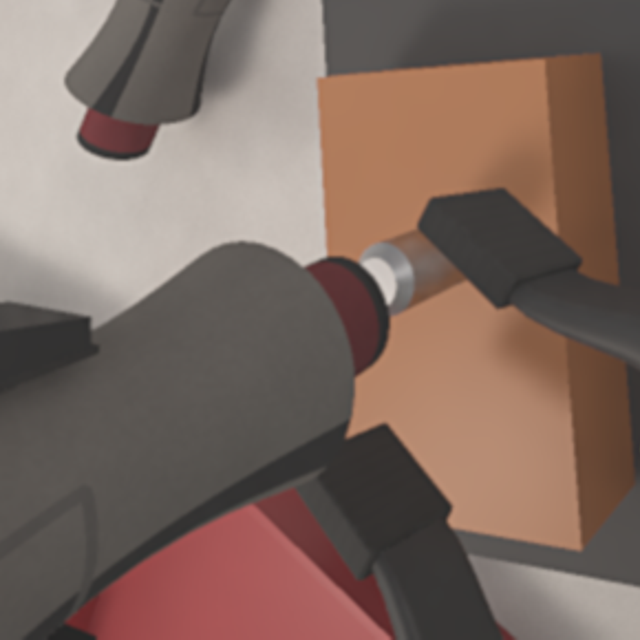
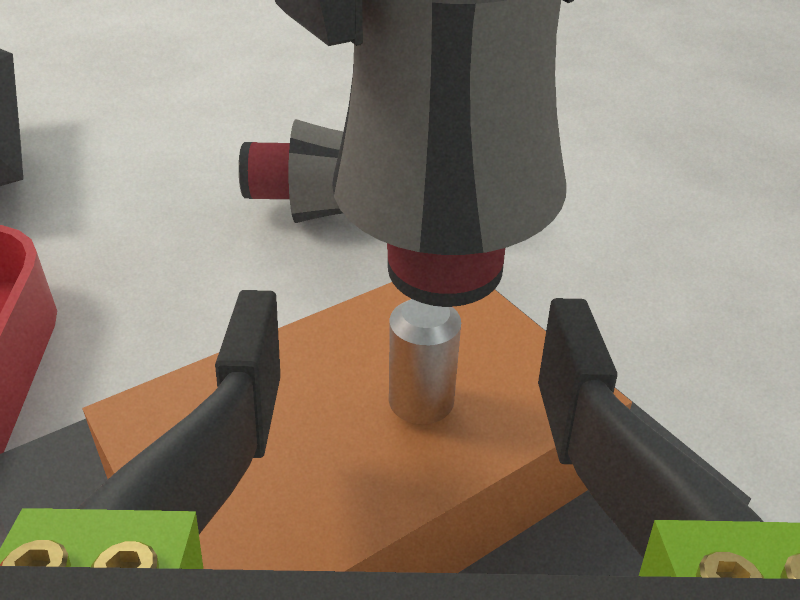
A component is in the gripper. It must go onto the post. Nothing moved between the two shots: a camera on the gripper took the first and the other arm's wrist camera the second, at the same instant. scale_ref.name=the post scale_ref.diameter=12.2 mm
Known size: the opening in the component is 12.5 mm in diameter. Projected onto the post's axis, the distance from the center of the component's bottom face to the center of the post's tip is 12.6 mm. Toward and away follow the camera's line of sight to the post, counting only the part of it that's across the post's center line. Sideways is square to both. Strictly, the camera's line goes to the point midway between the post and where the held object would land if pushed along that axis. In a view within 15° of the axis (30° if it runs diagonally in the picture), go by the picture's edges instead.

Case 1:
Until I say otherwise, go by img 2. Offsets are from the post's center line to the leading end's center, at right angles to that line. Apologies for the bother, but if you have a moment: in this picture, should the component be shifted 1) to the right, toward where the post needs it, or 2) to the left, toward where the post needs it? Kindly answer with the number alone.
2

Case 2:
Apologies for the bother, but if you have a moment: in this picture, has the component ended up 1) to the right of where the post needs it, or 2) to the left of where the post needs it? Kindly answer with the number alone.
1

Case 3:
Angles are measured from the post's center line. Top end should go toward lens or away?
away

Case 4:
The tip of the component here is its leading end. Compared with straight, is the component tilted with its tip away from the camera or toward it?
It's tilted with its tip away from the camera.

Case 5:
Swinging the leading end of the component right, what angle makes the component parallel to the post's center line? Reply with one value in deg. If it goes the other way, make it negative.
-1

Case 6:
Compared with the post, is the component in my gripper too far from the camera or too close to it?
It's too close to the camera.

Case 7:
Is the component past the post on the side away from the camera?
No
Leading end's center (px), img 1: [342, 313]
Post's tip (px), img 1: [376, 283]
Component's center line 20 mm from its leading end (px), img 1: [231, 377]
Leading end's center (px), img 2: [445, 268]
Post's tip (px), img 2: [425, 311]
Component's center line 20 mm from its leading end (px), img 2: [449, 157]
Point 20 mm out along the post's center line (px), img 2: [431, 211]
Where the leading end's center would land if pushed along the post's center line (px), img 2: [440, 329]
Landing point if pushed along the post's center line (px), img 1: [400, 287]

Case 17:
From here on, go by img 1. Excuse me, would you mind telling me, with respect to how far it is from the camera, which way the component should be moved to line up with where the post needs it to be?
Farther from the camera

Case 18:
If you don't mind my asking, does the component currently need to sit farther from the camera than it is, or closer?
farther
